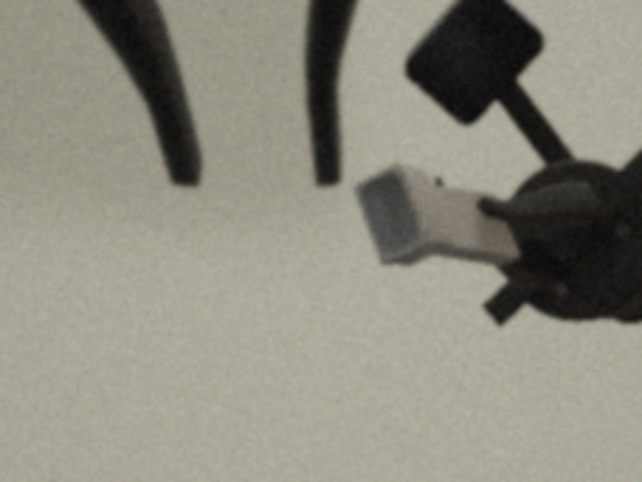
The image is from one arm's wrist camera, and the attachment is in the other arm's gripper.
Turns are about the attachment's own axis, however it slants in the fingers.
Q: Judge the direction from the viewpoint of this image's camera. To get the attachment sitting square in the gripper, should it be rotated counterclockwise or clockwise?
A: Counterclockwise

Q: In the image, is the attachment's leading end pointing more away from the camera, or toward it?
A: Toward

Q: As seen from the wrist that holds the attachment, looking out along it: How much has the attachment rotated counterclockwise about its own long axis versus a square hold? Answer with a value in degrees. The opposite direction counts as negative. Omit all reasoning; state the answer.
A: 20

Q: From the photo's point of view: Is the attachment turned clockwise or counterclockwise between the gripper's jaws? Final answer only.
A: Clockwise

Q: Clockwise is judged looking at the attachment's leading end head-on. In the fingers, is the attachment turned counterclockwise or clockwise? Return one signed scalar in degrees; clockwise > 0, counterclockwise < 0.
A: 20
